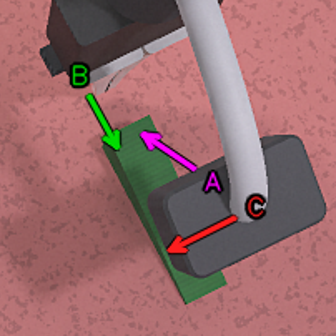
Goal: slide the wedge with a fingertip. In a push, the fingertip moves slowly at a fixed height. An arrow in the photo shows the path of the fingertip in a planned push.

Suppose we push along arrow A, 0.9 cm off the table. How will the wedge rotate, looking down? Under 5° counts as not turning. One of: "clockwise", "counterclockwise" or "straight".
counterclockwise
